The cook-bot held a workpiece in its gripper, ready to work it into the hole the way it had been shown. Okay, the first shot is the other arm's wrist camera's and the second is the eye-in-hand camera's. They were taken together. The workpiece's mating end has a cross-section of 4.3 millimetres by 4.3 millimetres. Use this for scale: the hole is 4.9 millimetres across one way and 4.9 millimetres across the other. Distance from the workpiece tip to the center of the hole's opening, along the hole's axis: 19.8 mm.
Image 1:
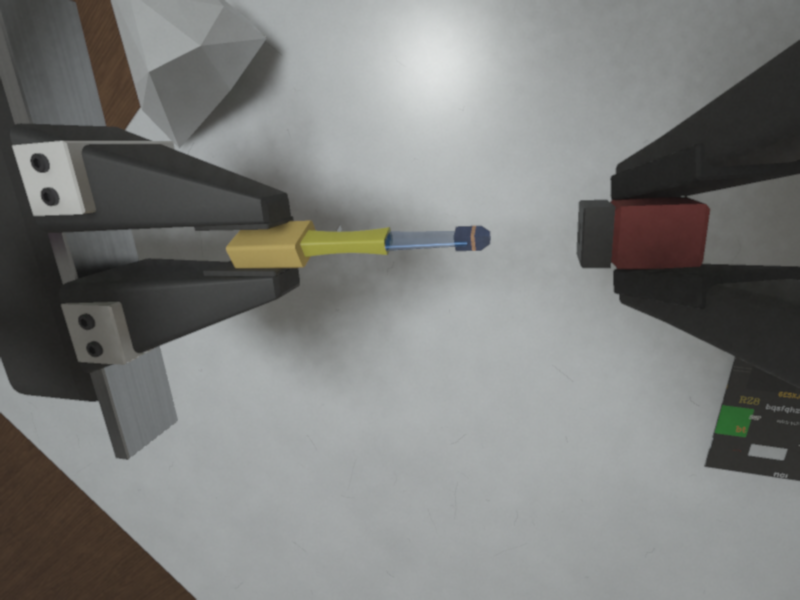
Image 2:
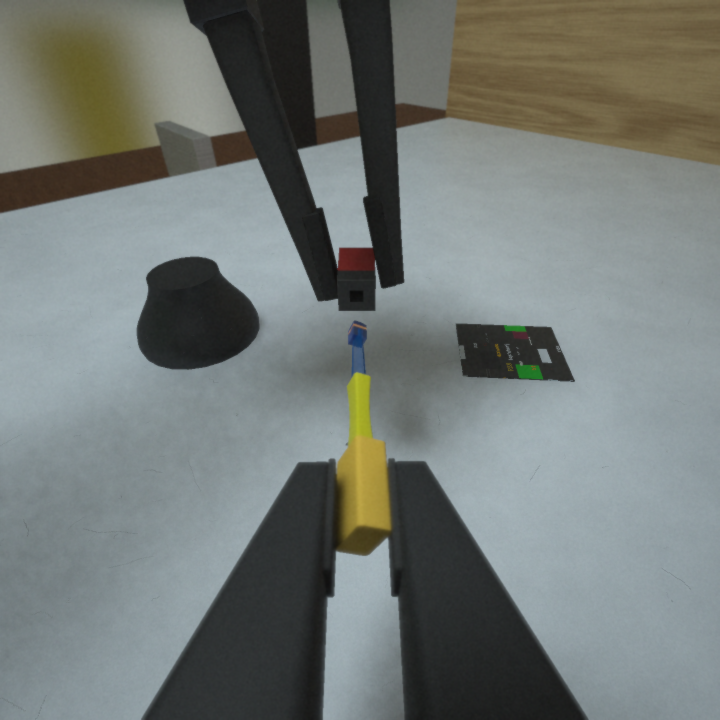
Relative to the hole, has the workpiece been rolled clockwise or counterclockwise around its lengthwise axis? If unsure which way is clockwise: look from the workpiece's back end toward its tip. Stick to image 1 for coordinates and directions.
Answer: Clockwise
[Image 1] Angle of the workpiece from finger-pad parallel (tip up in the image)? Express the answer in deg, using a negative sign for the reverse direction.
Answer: 1
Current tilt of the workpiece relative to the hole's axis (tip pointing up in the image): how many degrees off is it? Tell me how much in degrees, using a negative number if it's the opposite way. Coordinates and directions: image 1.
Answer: 1
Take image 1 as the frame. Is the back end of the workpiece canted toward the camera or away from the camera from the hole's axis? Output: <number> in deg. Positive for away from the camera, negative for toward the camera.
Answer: 0
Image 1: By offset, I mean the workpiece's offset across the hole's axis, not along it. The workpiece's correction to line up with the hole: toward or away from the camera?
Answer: Away
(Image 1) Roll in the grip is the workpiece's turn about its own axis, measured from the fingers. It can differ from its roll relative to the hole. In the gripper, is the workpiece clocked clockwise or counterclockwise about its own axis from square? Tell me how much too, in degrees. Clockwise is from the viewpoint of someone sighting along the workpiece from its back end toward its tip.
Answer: Clockwise, 24°
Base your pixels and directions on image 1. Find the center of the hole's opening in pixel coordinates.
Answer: [579, 232]
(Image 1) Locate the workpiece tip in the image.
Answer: [490, 237]
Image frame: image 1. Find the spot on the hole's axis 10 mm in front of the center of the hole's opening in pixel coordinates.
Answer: [534, 233]
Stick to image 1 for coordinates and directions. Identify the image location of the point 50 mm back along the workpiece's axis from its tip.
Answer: [298, 243]
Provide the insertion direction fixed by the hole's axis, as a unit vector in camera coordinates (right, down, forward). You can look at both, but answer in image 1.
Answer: [0.96, 0.02, -0.27]
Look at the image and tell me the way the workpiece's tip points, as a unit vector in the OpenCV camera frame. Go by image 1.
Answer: [0.96, 0.00, -0.28]
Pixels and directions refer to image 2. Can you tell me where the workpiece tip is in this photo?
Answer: [357, 324]
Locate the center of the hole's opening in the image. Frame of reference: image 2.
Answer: [356, 296]
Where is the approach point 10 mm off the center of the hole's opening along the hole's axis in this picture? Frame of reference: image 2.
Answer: [356, 313]
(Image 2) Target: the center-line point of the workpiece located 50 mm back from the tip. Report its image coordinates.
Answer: [361, 463]
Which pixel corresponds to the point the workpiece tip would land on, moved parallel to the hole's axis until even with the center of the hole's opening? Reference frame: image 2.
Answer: [357, 288]
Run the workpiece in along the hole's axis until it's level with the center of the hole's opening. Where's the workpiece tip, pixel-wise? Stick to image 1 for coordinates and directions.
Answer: [580, 236]
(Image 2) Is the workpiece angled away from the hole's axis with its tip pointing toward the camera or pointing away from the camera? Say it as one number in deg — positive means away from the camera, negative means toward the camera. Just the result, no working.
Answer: 0
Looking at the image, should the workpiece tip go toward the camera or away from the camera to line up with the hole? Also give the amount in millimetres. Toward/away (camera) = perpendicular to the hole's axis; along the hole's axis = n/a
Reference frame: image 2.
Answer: Away, 3 mm
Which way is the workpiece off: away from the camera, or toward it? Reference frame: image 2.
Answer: toward
